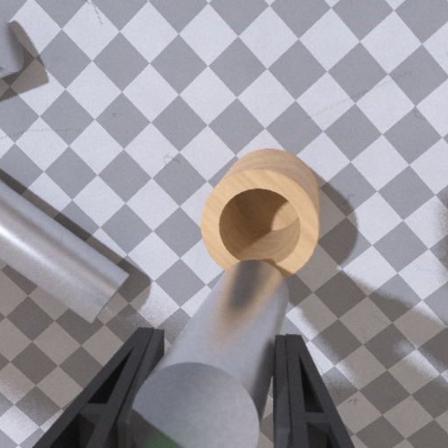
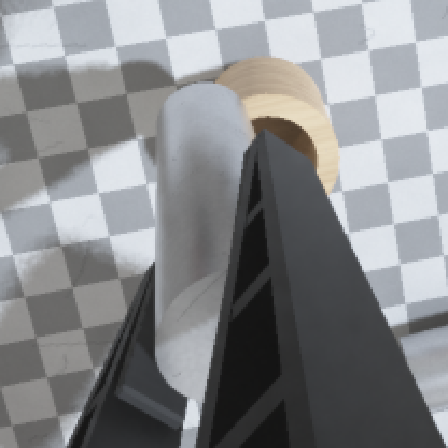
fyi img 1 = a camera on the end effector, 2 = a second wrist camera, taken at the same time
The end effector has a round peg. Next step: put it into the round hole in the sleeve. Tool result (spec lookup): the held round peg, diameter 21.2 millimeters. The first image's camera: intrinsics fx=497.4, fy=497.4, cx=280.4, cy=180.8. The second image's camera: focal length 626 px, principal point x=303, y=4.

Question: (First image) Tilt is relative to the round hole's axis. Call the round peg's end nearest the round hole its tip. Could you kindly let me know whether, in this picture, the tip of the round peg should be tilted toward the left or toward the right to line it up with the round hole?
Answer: The tip should be tilted toward the left.

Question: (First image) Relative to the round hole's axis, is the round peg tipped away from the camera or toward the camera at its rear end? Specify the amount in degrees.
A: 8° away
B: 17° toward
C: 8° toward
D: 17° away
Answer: C

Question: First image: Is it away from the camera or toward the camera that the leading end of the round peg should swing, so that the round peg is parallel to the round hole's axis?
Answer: toward

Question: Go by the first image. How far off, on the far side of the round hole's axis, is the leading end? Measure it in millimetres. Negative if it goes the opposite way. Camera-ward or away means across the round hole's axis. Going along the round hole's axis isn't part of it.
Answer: +18.8

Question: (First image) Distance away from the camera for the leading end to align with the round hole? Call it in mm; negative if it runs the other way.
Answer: -18.8

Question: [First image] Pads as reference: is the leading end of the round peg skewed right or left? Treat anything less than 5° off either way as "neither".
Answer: right
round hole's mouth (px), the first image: x=259, y=228
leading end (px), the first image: x=252, y=295
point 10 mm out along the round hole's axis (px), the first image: x=255, y=240
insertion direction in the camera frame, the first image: [0.07, -0.24, 0.97]
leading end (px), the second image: x=203, y=125
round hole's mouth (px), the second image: x=268, y=163
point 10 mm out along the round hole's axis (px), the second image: x=270, y=182
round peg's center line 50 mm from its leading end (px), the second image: x=225, y=262
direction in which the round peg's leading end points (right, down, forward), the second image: [-0.22, -0.24, 0.95]
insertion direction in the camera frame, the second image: [-0.09, -0.18, 0.98]
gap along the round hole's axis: 4.4 mm
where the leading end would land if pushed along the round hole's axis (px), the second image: x=204, y=118
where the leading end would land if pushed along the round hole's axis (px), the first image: x=254, y=288

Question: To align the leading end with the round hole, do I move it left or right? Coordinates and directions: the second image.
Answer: right

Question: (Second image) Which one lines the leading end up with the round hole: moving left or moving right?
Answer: right
